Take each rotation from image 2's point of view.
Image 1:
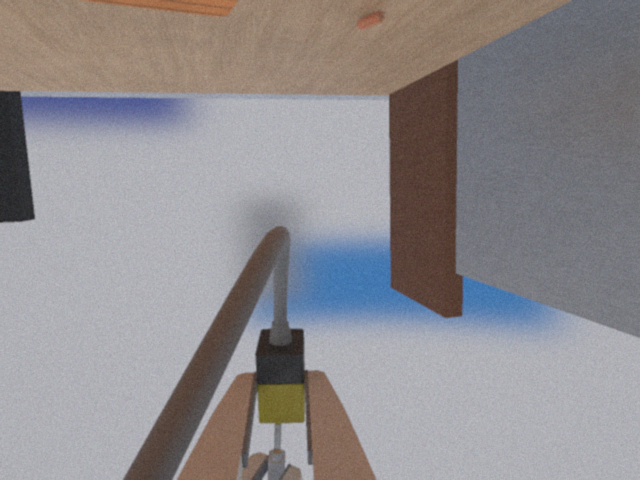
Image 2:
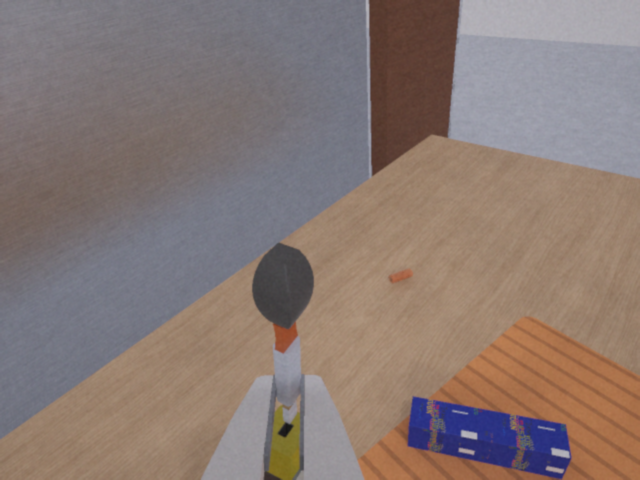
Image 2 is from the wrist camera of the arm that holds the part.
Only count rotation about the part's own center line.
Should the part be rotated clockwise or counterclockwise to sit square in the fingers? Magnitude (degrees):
31° counterclockwise
